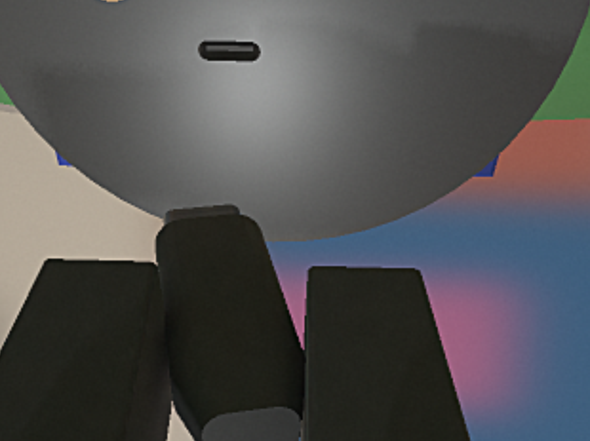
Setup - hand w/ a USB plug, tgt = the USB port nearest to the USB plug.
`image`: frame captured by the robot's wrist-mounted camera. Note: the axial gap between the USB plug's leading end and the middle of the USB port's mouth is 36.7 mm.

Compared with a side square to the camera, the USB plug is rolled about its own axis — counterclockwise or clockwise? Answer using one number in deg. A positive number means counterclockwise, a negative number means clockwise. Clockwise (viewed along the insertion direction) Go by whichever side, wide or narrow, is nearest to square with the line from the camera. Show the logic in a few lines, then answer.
Across its tip, its midline runs from (163, 219) to (239, 212)
Square to the camera, that would run from (164, 224) to (238, 208)
So it's rolled about 7° clockwise
Final answer: -7
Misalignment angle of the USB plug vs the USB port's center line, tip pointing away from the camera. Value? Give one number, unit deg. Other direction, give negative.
+14
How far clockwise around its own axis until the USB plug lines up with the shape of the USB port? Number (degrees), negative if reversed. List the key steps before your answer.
Across its tip, its midline runs from (163, 219) to (239, 212)
Matched to the USB port, that would run from (163, 219) to (239, 212)
So it's rolled about 0°
Final answer: 0
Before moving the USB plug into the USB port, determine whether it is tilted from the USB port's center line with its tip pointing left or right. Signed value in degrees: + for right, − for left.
-10
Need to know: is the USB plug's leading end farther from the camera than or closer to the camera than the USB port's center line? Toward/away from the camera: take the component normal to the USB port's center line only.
closer
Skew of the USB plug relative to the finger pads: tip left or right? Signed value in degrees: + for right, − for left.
-12
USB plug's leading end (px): (201, 216)
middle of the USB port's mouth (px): (229, 51)
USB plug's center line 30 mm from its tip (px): (243, 401)
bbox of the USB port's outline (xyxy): [198, 40, 260, 61]
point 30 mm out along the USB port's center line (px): (211, 184)
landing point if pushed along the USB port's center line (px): (226, 44)
